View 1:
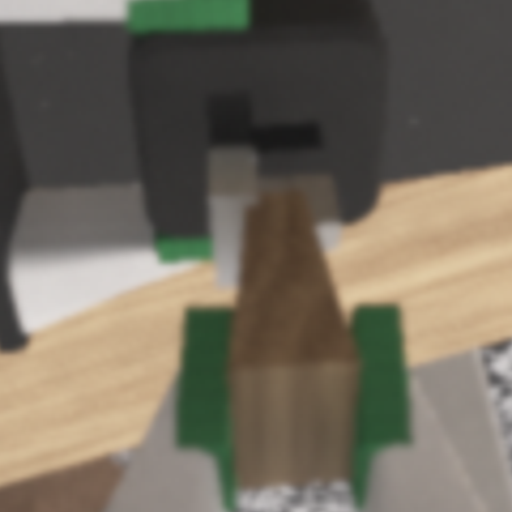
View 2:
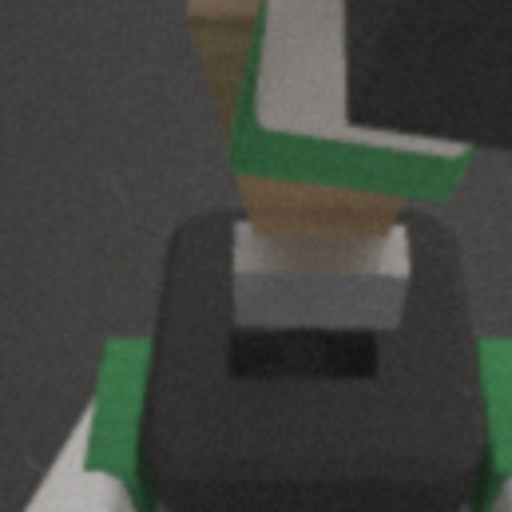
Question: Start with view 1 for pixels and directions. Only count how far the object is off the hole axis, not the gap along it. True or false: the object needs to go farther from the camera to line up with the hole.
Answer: False

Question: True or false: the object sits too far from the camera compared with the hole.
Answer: True

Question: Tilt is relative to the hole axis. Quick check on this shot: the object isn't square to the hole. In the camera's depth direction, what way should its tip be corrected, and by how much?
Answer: Away from the camera, 2°

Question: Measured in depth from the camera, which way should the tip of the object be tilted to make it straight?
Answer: Away from the camera
